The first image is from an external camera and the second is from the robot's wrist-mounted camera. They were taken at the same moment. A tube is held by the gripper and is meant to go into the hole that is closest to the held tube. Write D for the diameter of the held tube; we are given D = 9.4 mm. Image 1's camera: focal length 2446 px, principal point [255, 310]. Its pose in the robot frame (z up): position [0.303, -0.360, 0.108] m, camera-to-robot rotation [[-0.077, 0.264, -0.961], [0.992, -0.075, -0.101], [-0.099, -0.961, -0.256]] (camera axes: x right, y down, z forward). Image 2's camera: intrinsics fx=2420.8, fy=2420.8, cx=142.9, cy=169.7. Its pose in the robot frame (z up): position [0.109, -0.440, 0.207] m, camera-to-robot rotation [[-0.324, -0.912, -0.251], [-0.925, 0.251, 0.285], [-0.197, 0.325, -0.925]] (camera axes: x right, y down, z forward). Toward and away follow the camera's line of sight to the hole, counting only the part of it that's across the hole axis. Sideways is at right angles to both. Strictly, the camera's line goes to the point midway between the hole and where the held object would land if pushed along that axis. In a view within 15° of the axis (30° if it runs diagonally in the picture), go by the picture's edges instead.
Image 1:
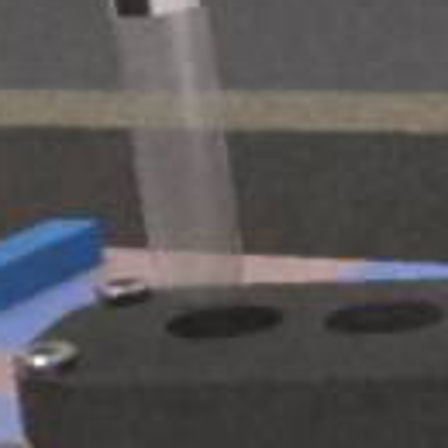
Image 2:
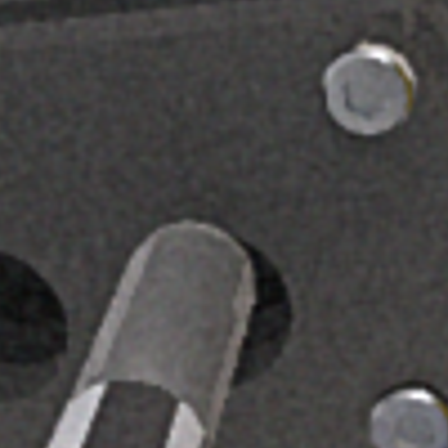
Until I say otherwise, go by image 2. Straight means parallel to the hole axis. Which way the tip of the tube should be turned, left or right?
It should be turned to the right.
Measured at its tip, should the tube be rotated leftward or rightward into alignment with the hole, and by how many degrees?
Rightward, 2°
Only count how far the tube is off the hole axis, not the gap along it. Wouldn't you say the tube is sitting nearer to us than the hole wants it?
Yes
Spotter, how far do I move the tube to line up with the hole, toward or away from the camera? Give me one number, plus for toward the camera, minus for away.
-4 mm
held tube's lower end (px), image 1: [204, 308]
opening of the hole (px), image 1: [224, 321]
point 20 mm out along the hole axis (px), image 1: [204, 138]
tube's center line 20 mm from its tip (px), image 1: [175, 121]
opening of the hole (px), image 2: [207, 311]
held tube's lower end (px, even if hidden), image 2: [197, 264]
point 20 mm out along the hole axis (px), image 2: [156, 422]
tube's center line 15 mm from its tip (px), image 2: [169, 343]
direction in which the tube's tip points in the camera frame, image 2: [0.15, -0.33, 0.93]
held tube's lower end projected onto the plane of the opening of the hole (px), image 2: [204, 250]
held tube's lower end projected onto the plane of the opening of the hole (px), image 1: [207, 334]
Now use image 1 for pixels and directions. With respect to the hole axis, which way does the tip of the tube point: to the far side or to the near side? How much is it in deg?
near side, 1 degree
